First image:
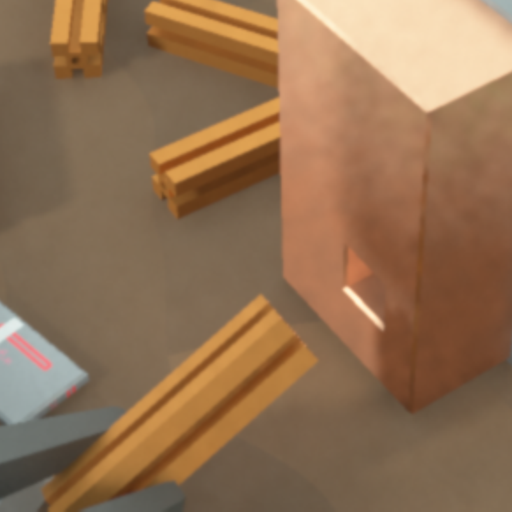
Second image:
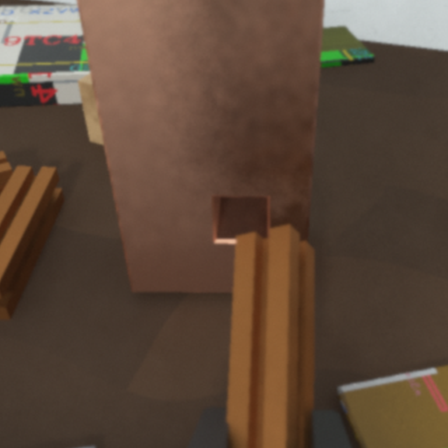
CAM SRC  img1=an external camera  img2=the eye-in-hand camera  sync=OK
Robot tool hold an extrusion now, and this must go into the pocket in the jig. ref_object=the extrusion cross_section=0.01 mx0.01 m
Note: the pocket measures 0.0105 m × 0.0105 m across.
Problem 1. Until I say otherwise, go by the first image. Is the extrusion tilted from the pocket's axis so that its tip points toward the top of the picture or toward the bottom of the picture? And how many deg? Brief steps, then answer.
Tip at [289, 327]
30 mm back along its center line: [144, 455]
If it were straight, that would be at [123, 416]
The difference has a component of 45.7 px toward the bottom of the picture
At about 6.66 px/mm, that's 45.7 / 6.66 = 6.9 mm
Its tail end leans asin(6.9 / 30) = 13° that way, so its tip points toward the top of the picture
=> up, 13°

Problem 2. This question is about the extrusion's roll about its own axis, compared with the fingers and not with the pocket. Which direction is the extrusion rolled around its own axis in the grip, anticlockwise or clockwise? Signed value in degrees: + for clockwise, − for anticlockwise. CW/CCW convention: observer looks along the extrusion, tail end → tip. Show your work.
Across its tip, its midline runs from [270, 305] to [307, 347]
Square in the fingers, that would run from [277, 313] to [300, 339]
So it's rolled about 27° anticlockwise
=> -27

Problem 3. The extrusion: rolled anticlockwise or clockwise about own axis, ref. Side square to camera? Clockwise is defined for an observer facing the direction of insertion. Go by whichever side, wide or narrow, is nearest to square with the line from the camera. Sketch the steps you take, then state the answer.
Across its tip, its midline runs from [270, 305] to [307, 347]
Square to the camera, that would run from [268, 302] to [310, 351]
So it's rolled about 30° clockwise
=> clockwise

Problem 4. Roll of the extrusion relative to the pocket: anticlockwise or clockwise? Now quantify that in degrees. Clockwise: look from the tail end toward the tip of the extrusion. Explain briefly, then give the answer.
Across its tip, its midline runs from [270, 305] to [307, 347]
Matched to the pocket, that would run from [277, 313] to [300, 339]
So it's rolled about 27° anticlockwise
=> anticlockwise, 27°

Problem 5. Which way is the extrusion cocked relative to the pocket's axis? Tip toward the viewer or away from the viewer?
toward

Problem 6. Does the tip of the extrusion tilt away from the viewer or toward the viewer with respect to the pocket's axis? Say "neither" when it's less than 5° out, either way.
toward

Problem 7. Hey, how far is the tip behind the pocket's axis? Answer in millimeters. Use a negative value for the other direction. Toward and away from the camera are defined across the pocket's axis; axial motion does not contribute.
-11.6

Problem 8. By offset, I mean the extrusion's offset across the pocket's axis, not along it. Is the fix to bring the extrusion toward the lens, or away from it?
Away from the lens, 11.6 mm.

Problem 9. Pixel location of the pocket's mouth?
[363, 286]

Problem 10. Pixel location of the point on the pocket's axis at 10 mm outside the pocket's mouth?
[315, 312]

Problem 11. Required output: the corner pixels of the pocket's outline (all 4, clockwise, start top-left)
[345, 246], [383, 285], [381, 327], [344, 288]

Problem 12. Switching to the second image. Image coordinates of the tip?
[276, 243]

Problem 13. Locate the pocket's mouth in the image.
[241, 220]

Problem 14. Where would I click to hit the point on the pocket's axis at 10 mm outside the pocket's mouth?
[239, 251]

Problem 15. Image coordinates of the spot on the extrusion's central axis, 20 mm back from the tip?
[273, 355]

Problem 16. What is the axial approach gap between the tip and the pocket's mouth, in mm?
19.7 mm

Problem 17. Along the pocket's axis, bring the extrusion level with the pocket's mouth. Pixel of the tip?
[275, 180]

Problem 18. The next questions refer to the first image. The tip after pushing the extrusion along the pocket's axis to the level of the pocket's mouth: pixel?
[389, 273]
